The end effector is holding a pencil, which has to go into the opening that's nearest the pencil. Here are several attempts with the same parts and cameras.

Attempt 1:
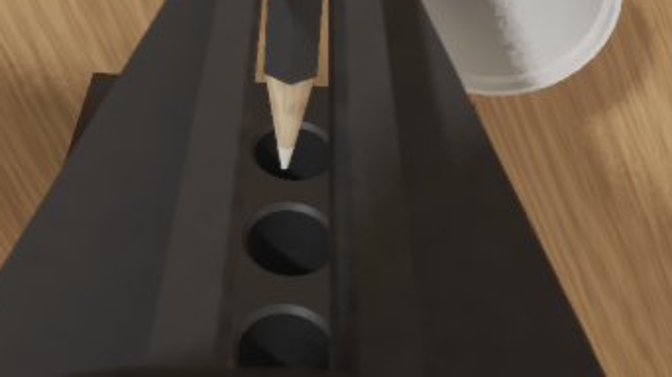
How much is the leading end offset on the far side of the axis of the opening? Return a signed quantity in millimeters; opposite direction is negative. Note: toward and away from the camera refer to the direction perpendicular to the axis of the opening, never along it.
-3
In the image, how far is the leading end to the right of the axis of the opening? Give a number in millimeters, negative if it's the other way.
-2
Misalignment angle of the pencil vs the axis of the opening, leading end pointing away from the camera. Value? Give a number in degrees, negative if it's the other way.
1
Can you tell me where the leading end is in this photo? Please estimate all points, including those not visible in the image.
(284,167)

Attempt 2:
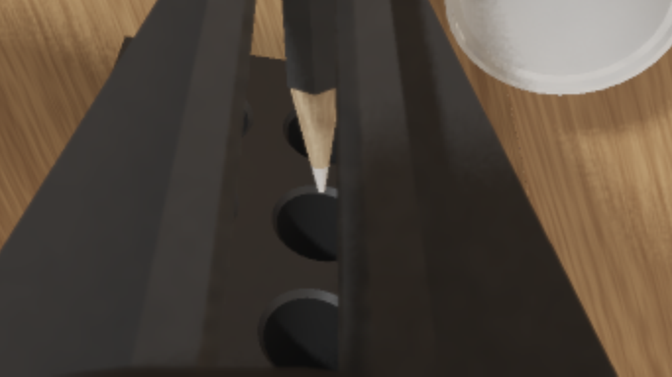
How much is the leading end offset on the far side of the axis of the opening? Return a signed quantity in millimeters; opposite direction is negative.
-5
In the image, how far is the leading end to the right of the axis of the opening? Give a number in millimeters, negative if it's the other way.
-1
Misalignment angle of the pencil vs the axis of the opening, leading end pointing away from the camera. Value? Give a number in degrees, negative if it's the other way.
-4
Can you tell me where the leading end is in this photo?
(321,190)

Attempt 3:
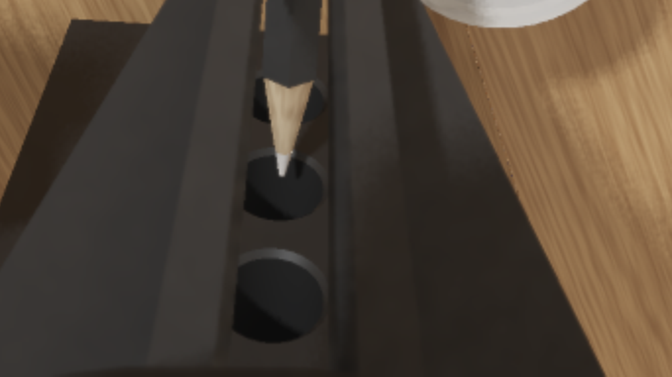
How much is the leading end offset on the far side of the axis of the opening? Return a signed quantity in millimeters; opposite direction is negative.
2
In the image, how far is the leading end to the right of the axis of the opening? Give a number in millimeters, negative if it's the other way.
1
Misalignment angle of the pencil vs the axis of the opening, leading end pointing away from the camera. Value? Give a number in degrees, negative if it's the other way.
0
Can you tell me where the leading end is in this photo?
(282,174)

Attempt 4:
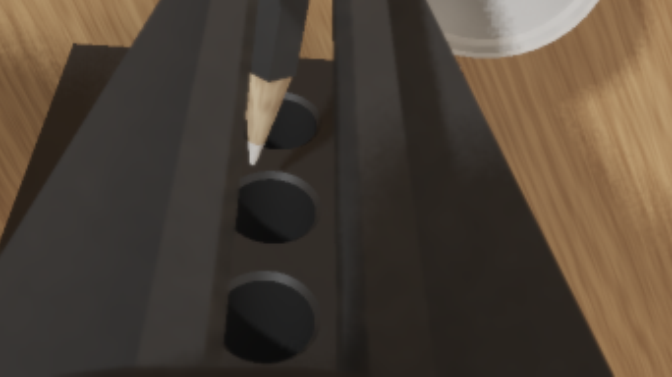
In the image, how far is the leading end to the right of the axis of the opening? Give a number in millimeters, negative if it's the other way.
-4
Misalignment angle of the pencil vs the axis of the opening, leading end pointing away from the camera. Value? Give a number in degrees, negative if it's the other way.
2
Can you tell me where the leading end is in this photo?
(252,162)
